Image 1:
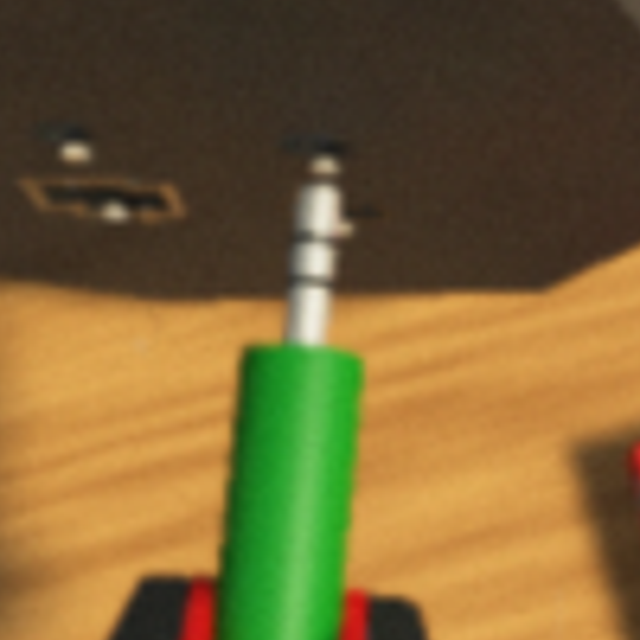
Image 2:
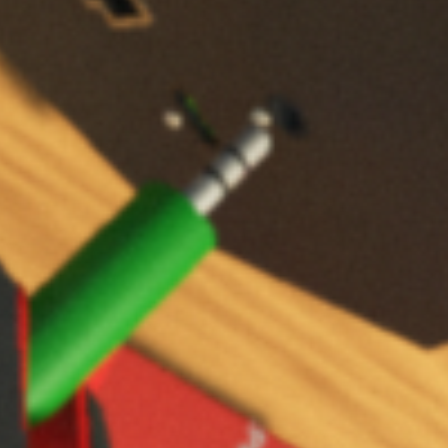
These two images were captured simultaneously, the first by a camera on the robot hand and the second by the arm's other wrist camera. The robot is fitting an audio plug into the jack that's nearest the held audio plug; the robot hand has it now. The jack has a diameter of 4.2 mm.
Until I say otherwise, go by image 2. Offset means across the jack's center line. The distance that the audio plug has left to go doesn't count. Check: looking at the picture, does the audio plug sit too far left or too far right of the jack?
Too far left

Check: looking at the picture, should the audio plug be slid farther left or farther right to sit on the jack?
Farther right

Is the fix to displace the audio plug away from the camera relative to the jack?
No

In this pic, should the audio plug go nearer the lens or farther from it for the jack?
Nearer

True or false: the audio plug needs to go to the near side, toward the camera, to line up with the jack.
True
